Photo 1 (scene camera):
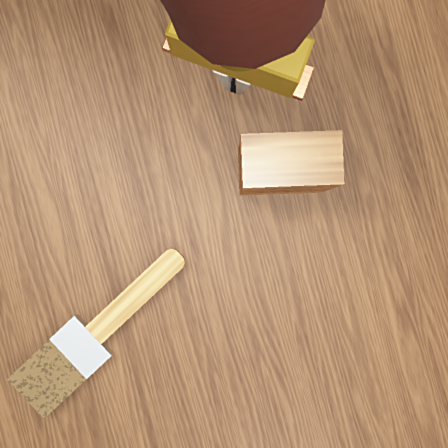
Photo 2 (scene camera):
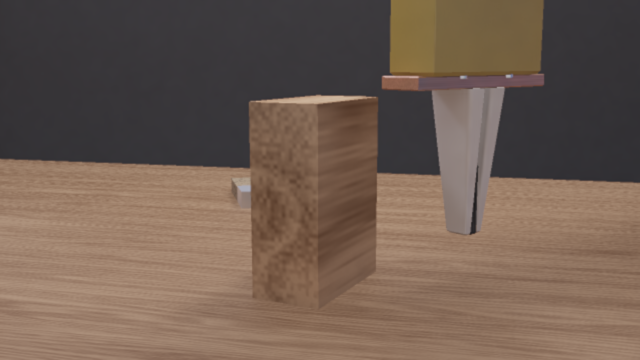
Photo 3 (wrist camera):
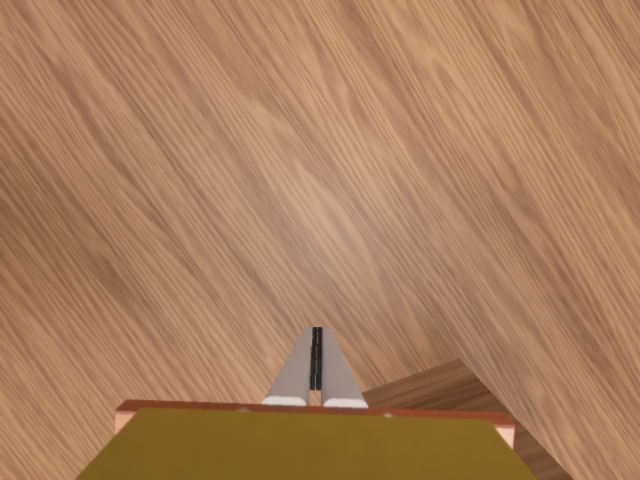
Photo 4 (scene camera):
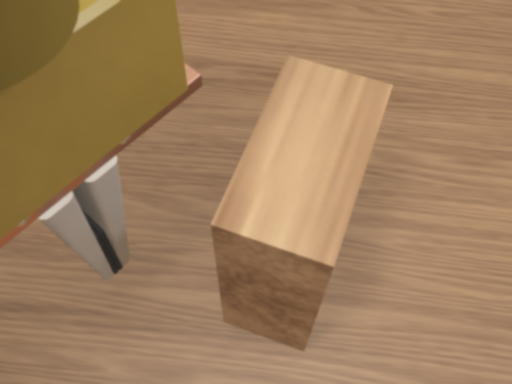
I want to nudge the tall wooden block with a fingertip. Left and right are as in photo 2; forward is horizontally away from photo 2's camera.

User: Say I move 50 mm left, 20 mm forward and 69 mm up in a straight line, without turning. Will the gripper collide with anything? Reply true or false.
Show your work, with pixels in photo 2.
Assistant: Path of the gripper's tip: (463, 232) to (361, 90)
Height above the table: 26 mm to 95 mm
After 61 mm, a finger hits the tall wooden block at (371, 97).
Answer: true
